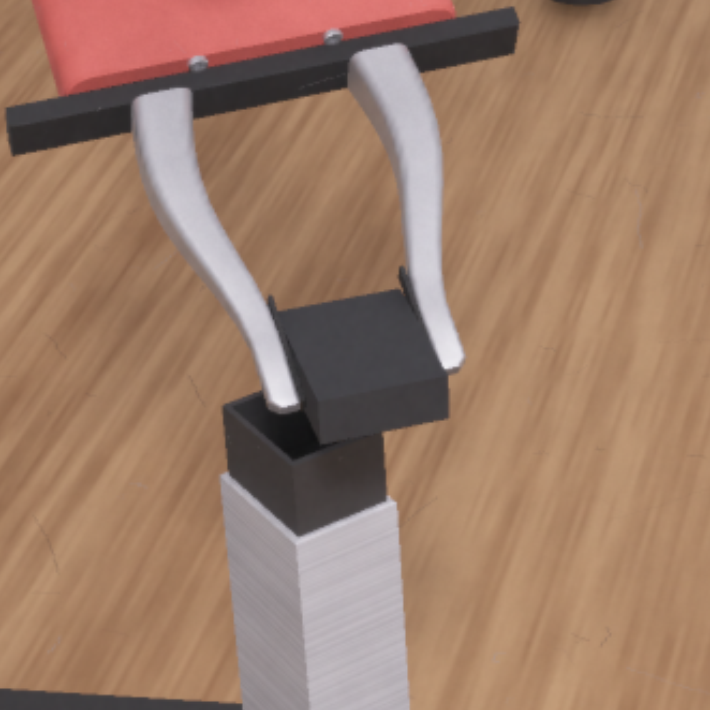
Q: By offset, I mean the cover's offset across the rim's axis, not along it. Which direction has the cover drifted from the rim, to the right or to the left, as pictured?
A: It has drifted to the right.
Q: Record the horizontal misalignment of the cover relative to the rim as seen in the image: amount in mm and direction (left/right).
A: 14.9 mm right
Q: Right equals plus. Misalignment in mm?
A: 14.9 mm
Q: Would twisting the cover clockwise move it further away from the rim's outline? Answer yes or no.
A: Yes
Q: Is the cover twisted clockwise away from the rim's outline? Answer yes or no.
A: Yes
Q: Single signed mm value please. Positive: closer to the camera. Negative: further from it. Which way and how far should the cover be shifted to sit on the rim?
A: -18.0
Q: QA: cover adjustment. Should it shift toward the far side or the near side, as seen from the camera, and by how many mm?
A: Far side, 18.0 mm
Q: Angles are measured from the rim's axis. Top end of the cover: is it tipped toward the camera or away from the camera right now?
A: toward
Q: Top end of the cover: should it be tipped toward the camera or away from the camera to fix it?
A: away
